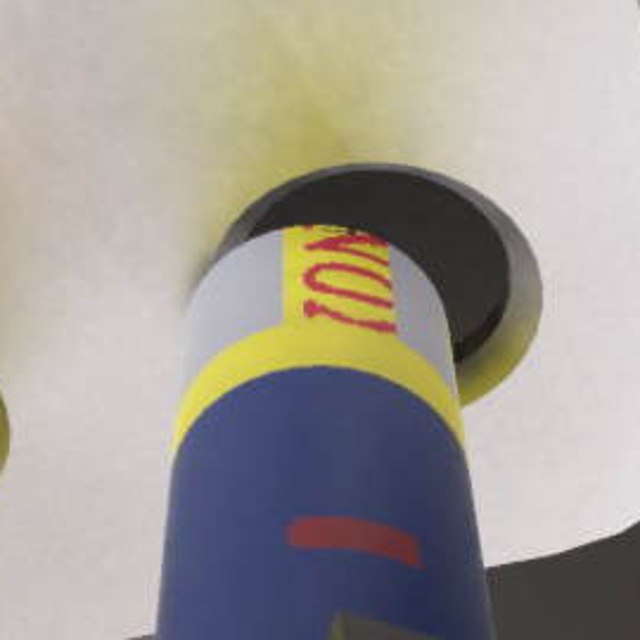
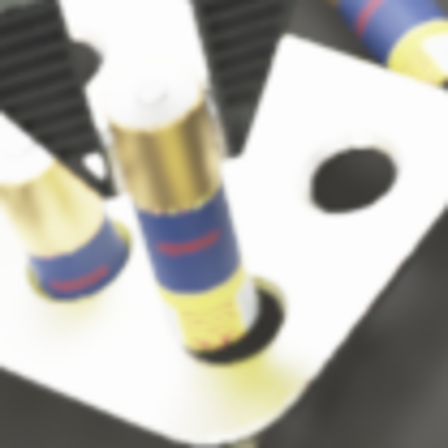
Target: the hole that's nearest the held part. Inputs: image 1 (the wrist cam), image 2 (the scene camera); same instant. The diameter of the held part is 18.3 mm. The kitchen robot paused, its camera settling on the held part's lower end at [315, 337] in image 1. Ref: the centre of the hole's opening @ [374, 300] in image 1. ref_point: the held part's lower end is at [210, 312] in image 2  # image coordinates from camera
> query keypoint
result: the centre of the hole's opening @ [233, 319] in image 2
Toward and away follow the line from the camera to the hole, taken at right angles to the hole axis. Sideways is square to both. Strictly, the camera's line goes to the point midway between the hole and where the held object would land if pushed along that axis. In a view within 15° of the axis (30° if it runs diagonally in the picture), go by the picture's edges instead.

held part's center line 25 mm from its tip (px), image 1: [322, 594]
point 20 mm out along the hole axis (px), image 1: [377, 521]
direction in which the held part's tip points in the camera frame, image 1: [0.03, -0.35, 0.94]
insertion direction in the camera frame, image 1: [0.06, -0.46, 0.89]
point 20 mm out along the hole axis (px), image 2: [204, 260]
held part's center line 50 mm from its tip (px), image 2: [165, 146]
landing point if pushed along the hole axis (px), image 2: [212, 316]
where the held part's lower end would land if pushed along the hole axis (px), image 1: [316, 326]
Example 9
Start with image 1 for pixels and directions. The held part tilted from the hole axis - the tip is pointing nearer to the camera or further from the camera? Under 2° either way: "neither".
further
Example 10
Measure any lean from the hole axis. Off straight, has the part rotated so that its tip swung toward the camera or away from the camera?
Away from the camera
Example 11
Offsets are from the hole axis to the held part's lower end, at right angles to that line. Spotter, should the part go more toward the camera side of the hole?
Yes
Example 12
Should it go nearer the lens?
Yes
